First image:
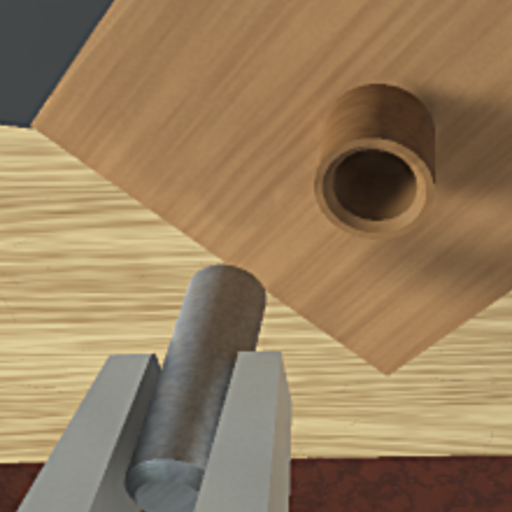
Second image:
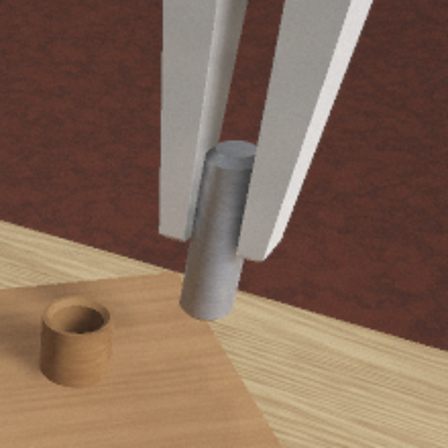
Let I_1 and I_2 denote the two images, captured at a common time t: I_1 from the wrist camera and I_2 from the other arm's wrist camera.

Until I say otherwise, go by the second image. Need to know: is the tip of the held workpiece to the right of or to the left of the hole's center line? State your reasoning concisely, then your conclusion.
Tip at (204, 310), hole at (78, 315)
Gap along the axis ≈ 0.1 mm
Pushed straight in, it lands at (204, 311)
Its miss has a component of 124.6 px to the right
Scale that way ≈ 3.84 px/mm
Offset = 124.6 / 3.84 = 32.4 mm
Final answer: right
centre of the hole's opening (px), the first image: (374, 191)
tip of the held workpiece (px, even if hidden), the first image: (230, 287)
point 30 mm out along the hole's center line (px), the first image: (361, 315)
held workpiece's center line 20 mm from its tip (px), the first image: (207, 367)
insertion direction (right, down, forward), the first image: [0.00, -0.69, 0.73]
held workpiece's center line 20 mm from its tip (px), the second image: (217, 246)
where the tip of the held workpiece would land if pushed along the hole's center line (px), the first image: (230, 286)
